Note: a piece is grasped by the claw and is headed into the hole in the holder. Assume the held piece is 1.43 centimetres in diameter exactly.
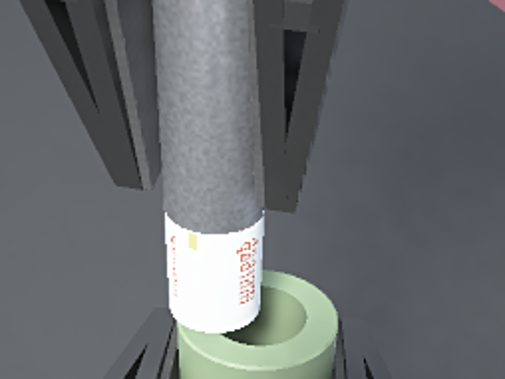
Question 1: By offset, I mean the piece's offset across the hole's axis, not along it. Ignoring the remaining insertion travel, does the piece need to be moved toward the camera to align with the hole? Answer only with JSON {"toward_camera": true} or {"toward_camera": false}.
{"toward_camera": true}

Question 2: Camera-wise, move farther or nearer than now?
Nearer

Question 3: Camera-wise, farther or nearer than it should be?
Farther

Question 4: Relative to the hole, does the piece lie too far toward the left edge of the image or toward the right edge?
It lies too far toward the left edge.

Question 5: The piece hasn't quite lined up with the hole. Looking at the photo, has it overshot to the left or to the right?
It has overshot to the left.
